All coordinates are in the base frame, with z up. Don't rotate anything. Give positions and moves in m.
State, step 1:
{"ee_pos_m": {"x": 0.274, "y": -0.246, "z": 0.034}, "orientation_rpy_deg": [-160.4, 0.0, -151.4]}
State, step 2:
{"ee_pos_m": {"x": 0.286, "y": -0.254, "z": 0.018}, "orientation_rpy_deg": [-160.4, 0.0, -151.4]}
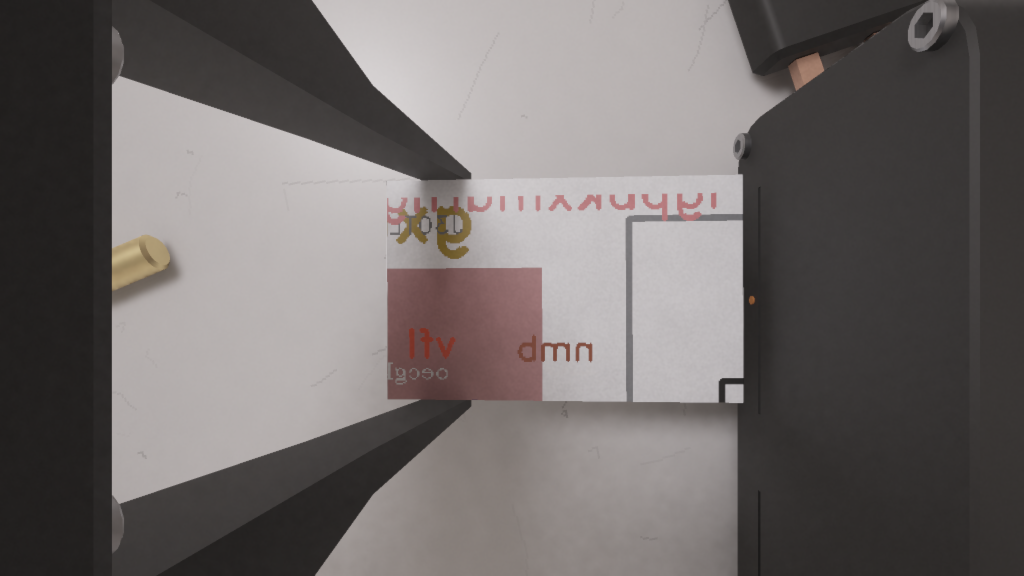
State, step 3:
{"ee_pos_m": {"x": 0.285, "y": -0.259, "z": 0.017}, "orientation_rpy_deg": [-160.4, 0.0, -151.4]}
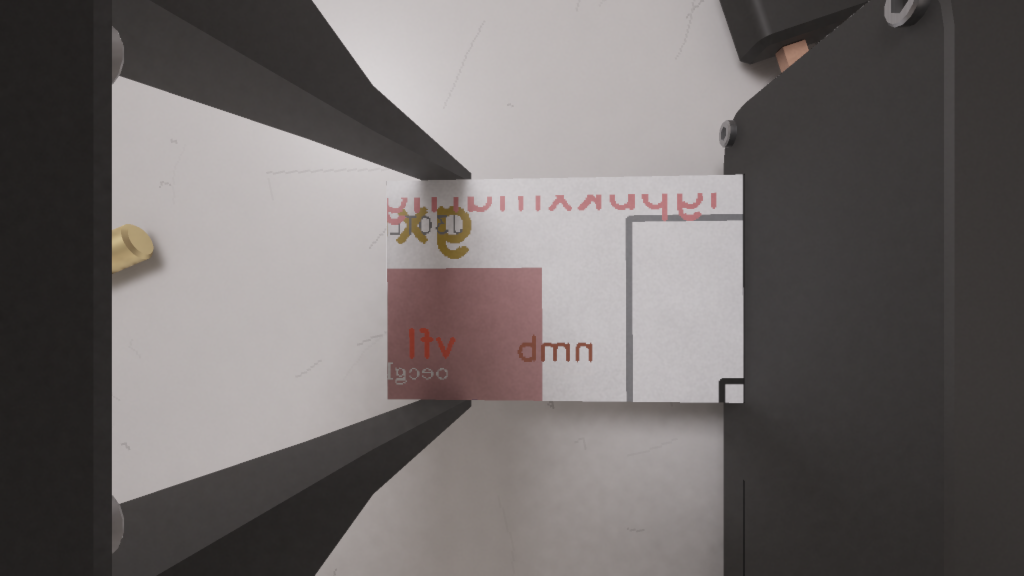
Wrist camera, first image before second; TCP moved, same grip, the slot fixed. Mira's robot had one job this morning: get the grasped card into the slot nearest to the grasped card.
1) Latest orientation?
[-160.4, 0.0, -151.4]
